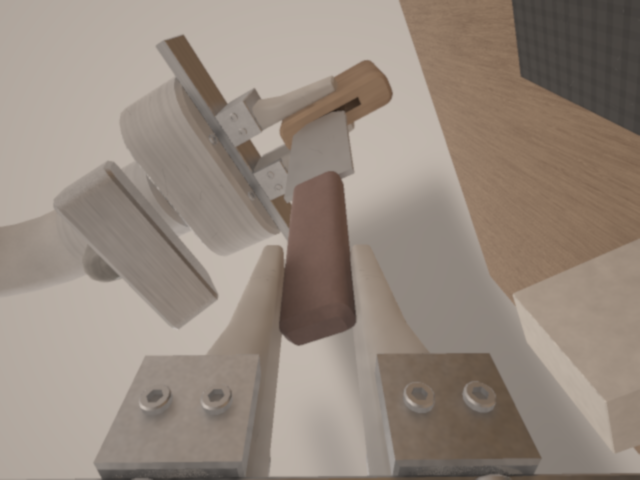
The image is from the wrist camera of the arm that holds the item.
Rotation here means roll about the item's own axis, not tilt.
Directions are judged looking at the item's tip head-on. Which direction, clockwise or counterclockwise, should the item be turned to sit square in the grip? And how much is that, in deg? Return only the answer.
counterclockwise, 27 degrees
